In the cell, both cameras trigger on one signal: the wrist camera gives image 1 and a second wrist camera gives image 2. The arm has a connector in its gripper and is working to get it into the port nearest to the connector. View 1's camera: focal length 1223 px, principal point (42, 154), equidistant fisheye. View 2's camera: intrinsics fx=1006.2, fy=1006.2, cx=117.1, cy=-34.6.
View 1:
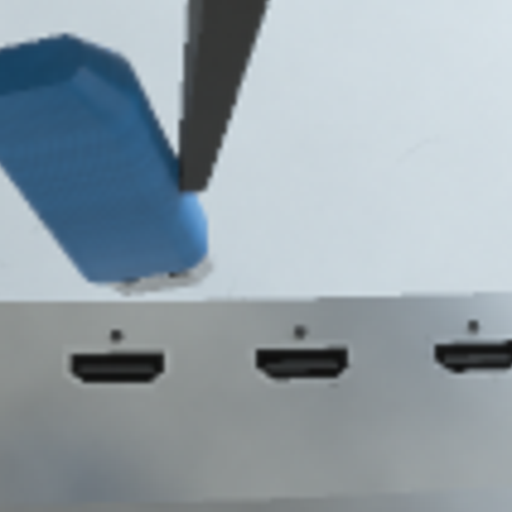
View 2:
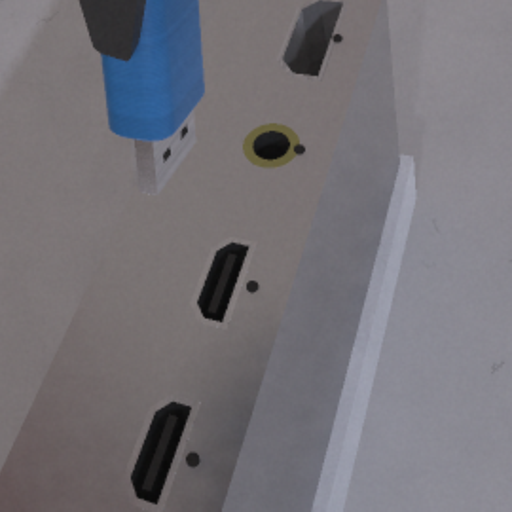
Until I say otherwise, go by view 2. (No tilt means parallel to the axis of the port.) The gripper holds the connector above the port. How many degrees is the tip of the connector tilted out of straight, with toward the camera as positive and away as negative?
+16°

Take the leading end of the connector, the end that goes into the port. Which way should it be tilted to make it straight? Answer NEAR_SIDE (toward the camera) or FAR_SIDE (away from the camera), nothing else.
FAR_SIDE

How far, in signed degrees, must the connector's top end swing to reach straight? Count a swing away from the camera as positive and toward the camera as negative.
-16°

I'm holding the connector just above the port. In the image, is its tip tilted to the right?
No

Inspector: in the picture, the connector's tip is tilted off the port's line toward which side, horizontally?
Left

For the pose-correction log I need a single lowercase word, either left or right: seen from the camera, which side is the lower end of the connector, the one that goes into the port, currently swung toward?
left

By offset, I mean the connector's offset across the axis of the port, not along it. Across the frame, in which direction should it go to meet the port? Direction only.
right

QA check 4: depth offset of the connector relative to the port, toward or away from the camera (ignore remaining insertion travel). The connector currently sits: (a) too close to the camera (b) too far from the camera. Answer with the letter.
a

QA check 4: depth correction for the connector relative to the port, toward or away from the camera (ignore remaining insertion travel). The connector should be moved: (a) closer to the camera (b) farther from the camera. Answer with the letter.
b

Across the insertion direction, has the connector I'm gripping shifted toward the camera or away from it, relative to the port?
It has shifted toward the camera.
